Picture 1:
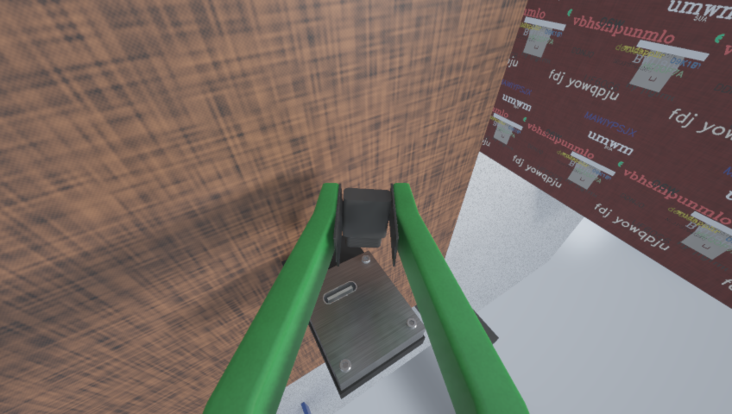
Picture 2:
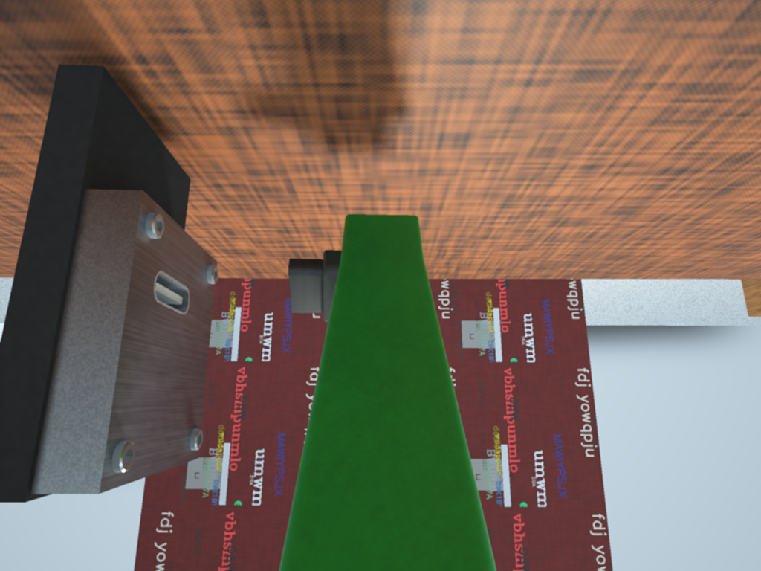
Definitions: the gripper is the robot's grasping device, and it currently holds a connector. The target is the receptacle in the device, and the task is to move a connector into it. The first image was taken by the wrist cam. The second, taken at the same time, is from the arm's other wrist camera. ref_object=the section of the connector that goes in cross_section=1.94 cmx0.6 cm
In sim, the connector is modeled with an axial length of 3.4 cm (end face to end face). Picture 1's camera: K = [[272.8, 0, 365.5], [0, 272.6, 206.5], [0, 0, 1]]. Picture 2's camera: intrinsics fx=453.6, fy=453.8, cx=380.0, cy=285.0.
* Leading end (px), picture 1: [363, 243]
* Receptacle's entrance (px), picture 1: [340, 292]
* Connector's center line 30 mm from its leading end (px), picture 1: [366, 201]
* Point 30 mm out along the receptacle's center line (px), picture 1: [337, 261]
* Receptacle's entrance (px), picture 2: [173, 294]
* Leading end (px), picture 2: [290, 286]
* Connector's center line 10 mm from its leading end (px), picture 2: [325, 287]
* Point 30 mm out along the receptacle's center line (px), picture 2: [298, 295]
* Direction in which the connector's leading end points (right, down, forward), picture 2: [-0.99, -0.01, -0.11]
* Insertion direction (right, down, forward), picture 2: [-1.00, -0.01, -0.04]
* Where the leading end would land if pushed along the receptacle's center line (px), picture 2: [202, 285]
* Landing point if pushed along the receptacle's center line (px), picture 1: [362, 268]
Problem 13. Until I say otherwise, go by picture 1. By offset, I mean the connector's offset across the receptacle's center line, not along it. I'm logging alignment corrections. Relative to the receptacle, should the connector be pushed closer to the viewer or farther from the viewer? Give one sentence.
It should be pushed closer to the viewer.
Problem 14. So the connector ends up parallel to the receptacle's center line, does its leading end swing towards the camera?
No
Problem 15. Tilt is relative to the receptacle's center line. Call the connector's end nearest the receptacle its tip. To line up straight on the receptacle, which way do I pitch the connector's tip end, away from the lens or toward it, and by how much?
Away from the lens, 3°
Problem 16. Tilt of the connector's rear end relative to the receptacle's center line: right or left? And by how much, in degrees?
Right, 3°
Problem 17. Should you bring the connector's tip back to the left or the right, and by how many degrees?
The right, 3°
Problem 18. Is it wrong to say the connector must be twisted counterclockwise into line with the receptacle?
No
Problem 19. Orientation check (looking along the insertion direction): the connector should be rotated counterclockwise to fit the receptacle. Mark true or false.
True
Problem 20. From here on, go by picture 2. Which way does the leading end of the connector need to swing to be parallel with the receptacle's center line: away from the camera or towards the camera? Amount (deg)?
Away, 4°
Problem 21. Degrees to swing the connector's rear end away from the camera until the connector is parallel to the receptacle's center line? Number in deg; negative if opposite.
-4
